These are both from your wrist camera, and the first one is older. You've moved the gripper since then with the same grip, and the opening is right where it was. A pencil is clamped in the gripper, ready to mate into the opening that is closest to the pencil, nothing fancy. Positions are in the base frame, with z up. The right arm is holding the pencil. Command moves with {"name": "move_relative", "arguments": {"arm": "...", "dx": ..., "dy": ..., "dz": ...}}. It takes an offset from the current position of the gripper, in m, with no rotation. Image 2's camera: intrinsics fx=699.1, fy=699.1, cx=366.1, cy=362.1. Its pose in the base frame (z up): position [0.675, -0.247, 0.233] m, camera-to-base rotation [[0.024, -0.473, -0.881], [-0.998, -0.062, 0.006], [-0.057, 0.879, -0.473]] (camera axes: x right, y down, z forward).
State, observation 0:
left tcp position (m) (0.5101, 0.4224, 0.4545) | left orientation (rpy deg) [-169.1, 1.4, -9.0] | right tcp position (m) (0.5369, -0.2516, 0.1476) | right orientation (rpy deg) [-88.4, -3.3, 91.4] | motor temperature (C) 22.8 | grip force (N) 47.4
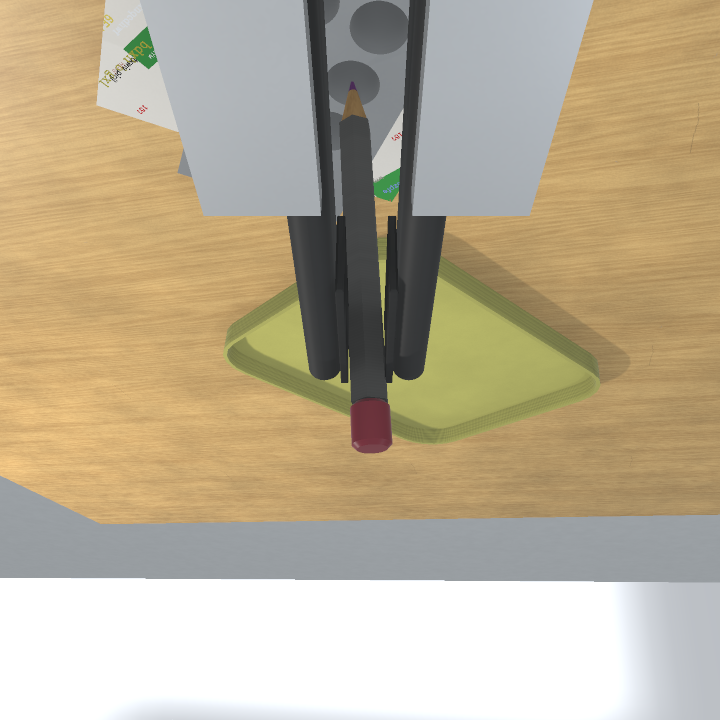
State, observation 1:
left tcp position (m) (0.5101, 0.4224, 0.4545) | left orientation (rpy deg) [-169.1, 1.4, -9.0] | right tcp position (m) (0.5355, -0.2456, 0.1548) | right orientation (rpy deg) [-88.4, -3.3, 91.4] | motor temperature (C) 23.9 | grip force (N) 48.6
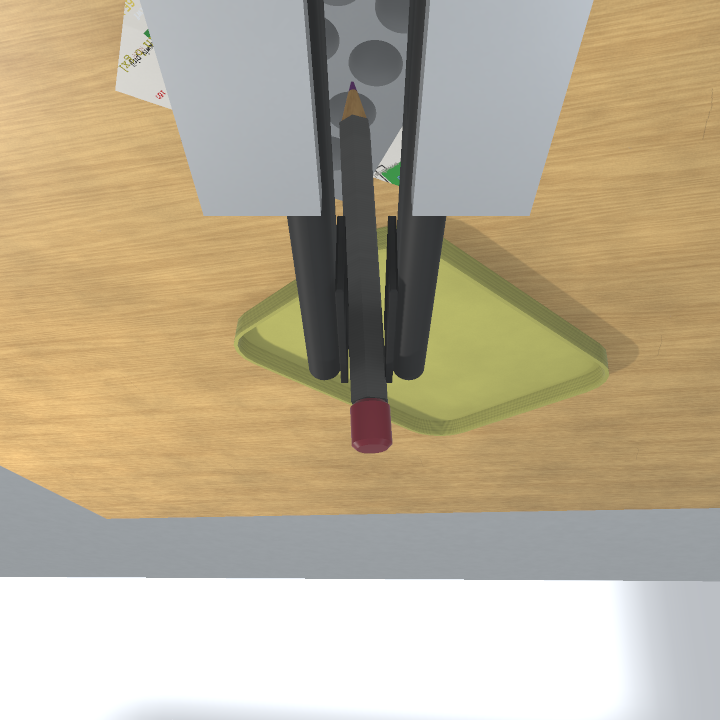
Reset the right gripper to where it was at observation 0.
{"name": "move_relative", "arguments": {"arm": "right", "dx": 0.0014, "dy": -0.0060, "dz": -0.0072}}

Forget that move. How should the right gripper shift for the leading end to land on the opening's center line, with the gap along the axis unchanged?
{"name": "move_relative", "arguments": {"arm": "right", "dx": -0.0019, "dy": -0.0059, "dz": 0.0000}}
